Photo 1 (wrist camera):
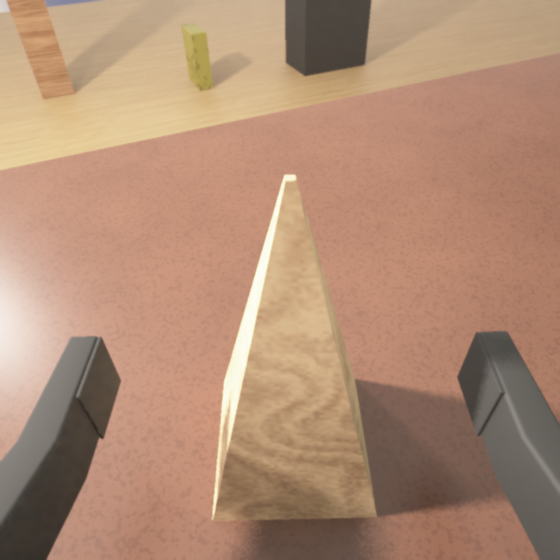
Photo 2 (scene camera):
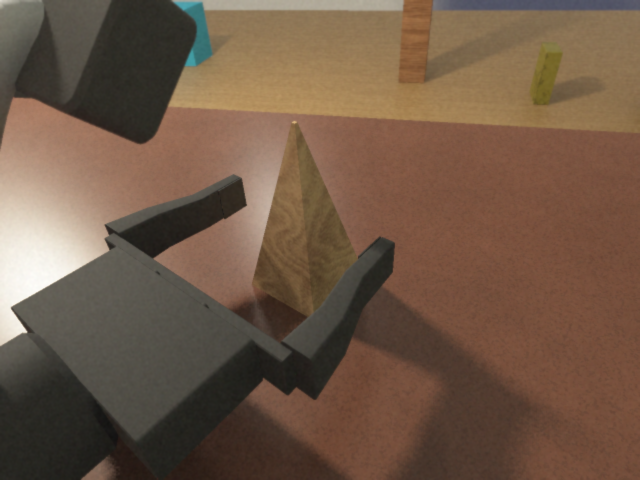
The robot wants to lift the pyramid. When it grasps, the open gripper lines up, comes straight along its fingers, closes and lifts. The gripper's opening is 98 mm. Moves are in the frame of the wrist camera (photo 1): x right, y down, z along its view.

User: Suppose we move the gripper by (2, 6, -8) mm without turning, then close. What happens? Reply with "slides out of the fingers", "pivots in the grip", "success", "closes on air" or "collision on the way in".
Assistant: success
